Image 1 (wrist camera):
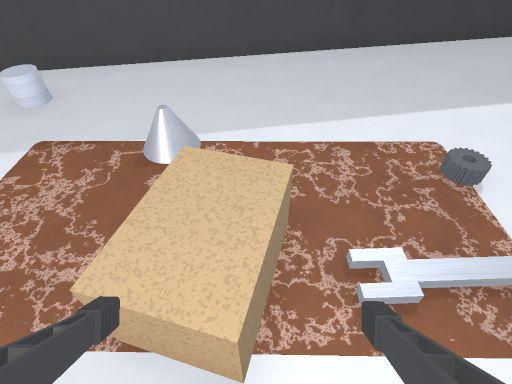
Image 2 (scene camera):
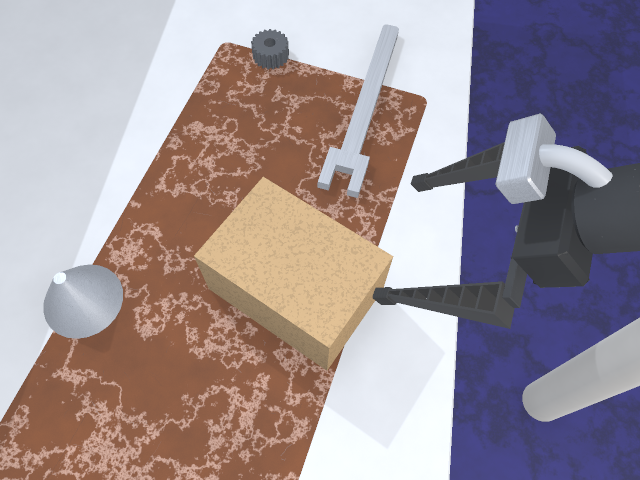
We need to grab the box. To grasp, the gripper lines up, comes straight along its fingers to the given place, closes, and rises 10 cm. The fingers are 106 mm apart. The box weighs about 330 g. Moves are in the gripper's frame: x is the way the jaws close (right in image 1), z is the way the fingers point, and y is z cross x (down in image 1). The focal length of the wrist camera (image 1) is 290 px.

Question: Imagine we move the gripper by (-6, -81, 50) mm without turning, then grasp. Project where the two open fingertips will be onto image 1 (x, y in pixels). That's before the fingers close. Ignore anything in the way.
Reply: (152, 148) and (324, 148)

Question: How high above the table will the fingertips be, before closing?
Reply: 139 mm

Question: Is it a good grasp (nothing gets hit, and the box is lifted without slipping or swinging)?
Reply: No.

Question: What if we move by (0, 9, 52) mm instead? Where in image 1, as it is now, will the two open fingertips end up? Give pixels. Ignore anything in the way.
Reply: (161, 291) and (332, 295)

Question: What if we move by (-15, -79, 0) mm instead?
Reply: (90, 133) and (328, 134)
